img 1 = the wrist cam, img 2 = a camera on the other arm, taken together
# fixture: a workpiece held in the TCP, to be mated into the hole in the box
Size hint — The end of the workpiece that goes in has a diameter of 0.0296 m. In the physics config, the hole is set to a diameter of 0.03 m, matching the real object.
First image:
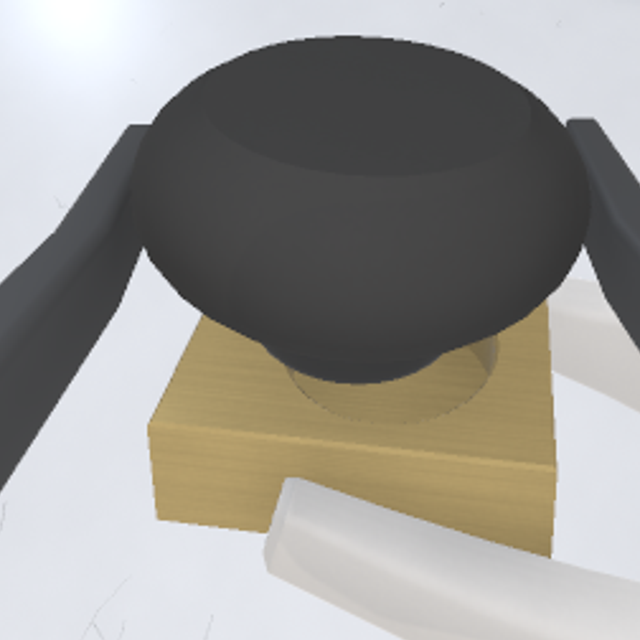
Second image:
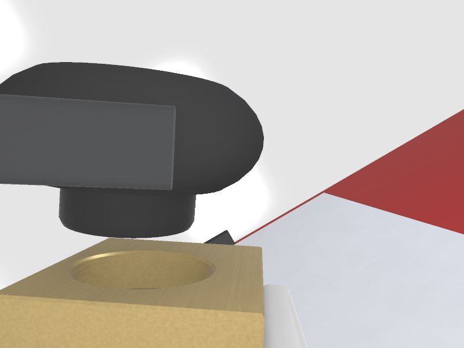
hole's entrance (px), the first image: (390, 337)
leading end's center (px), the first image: (354, 308)
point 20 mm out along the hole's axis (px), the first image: (389, 216)
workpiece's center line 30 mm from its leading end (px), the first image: (366, 105)
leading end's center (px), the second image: (129, 222)
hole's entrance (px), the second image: (144, 266)
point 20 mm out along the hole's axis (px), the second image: (148, 174)
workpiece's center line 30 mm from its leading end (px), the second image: (137, 89)
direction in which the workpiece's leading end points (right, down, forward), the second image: [-0.08, 0.99, 0.09]
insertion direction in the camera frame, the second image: [-0.05, 1.00, 0.02]
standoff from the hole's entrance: 9 mm
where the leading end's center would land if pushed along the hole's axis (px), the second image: (127, 260)
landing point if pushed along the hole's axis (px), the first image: (355, 361)
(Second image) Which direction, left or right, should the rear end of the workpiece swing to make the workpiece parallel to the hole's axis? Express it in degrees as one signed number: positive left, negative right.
1.3
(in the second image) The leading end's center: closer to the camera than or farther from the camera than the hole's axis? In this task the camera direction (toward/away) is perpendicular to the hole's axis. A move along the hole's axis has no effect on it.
farther
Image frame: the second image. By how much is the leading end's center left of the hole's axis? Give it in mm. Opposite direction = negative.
4
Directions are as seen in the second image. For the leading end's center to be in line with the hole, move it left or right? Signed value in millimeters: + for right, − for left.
4
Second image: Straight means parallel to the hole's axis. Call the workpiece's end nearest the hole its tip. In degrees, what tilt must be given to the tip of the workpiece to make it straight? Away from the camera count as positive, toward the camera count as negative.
-3.9°
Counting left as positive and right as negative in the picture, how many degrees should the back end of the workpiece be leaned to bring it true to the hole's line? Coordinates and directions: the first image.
3.7°
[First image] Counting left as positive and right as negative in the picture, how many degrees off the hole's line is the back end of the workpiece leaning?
-3.7°
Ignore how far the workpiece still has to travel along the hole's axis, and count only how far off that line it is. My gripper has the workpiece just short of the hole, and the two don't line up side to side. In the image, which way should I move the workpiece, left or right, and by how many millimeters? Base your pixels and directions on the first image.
Right, 5 mm
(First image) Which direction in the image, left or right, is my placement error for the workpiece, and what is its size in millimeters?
Left, 5 mm
